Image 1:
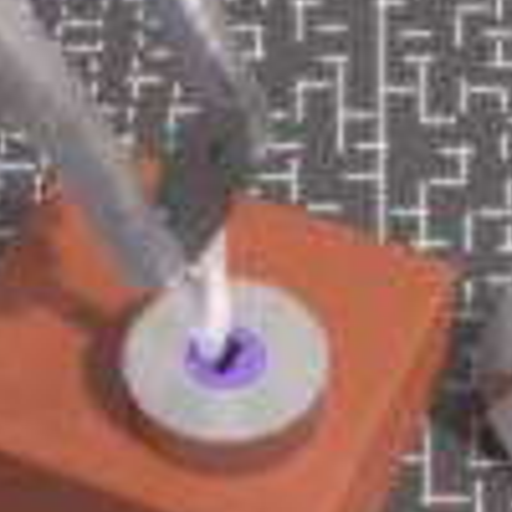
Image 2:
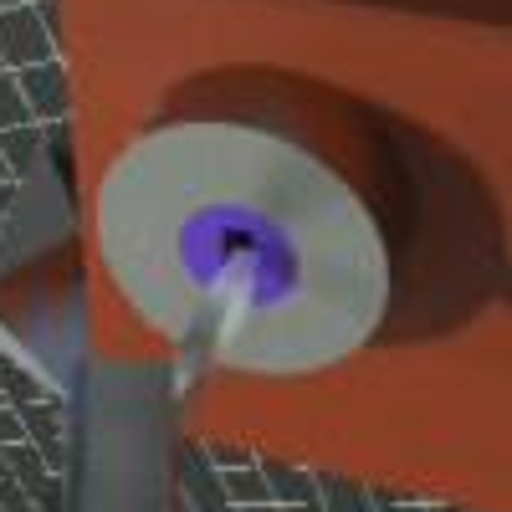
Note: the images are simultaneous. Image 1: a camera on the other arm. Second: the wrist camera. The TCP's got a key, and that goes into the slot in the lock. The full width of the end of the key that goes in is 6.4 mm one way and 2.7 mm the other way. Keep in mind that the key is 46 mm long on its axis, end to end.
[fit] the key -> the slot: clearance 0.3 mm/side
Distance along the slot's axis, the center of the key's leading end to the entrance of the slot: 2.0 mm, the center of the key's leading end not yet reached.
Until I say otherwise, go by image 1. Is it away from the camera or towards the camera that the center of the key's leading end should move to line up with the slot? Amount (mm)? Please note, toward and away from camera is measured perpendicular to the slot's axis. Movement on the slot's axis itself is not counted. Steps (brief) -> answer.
Image 1: tip at (210, 353), slot at (226, 357)
Image 2: tip at (247, 258), slot at (237, 256)
Let g be the gap along the axis, d the offset away from image 1's camera, and s the offset to the right in image 1
s ≈ -2.4 mm
In image 1 it looks 0.6 mm out along the axis: 0.61 g + 0.79 d + 0.01 s = 0.6
In image 2 it looks 0.9 mm across the axis (right is positive): 0.76 d - 0.65 s = 0.9
Solving: g = 2.1 mm, d = -0.9 mm
Answer: 0.9 mm away
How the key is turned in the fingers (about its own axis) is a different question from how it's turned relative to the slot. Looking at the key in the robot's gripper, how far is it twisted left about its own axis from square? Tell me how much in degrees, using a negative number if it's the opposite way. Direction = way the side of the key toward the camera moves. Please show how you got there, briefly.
Across its tip, its midline runs from (202, 350) to (218, 356)
Square in the fingers, that would run from (202, 350) to (218, 356)
So it's rolled about 0°
Answer: 0
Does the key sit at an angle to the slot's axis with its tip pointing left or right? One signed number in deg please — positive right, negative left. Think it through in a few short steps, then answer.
Tip at (210, 353)
30 mm back along its center line: (203, 215)
If it were straight, that would be at (204, 216)
The difference has a component of 1.0 px left
At about 7.46 px/mm, that's 1.0 / 7.46 = 0.1 mm
Its back end leans asin(0.1 / 30) = 0° that way
Answer: 0
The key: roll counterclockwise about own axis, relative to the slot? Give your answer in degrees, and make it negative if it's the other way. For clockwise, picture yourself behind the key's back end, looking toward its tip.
-3
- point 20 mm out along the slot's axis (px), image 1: (223, 269)
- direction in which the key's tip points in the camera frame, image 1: [-0.02, 0.54, 0.84]
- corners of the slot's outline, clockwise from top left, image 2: (222, 225), (253, 232), (252, 286), (223, 279)
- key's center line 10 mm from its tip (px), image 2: (211, 324)
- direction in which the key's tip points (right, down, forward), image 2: [0.38, -0.71, 0.59]
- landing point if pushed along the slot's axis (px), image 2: (254, 246)
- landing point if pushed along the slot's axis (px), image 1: (210, 361)
